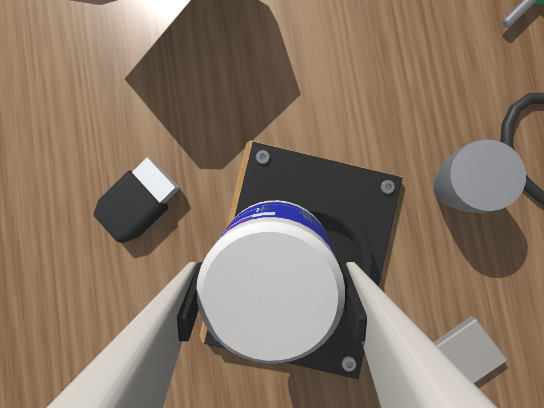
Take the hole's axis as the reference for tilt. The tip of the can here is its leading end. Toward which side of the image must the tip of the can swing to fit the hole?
Left
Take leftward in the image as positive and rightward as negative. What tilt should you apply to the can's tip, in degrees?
4°
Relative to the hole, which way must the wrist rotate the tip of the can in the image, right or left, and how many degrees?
Left, 4 degrees
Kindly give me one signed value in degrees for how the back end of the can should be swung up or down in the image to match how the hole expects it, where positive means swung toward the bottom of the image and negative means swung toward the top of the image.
-12°
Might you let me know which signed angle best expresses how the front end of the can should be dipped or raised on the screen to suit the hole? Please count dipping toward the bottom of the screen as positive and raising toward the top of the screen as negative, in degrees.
+12°
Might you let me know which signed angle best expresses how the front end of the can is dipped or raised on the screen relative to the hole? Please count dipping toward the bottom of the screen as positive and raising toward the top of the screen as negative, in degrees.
-12°
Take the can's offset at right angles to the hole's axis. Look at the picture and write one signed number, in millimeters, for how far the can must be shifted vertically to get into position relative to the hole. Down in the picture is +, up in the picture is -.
+4.5 mm
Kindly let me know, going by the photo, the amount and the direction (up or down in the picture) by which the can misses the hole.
Up, 4.5 mm
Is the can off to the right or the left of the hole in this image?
The left
